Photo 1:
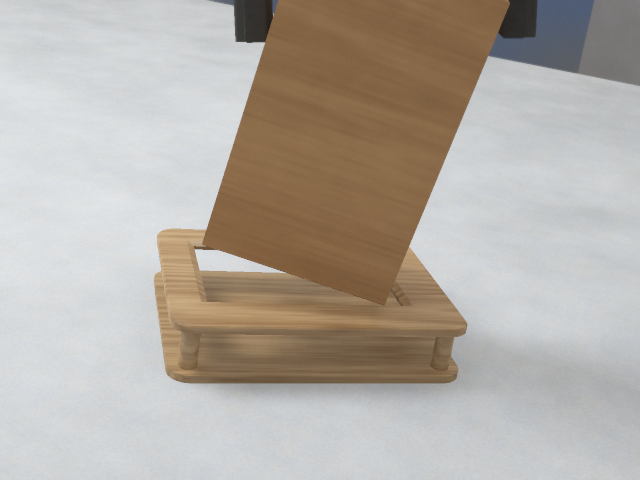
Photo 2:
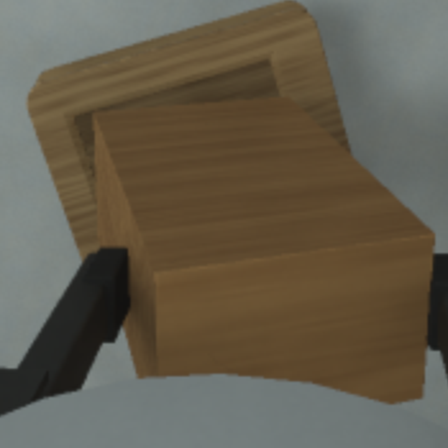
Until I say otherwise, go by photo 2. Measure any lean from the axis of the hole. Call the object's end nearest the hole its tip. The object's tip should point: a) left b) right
b
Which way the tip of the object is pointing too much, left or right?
It points too much to the left.
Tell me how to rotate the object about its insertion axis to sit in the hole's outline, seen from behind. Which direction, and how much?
Counterclockwise, 16 degrees
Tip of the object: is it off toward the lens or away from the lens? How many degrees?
Toward the lens, 3°
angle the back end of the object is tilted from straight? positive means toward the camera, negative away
-3°
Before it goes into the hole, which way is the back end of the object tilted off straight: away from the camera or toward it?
The back end is tilted 3° away from the camera.
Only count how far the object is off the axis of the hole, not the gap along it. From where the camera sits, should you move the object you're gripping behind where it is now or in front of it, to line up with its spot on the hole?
In front
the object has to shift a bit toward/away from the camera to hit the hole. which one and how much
toward, 1 mm
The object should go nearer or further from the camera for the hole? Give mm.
Nearer, 1 mm.
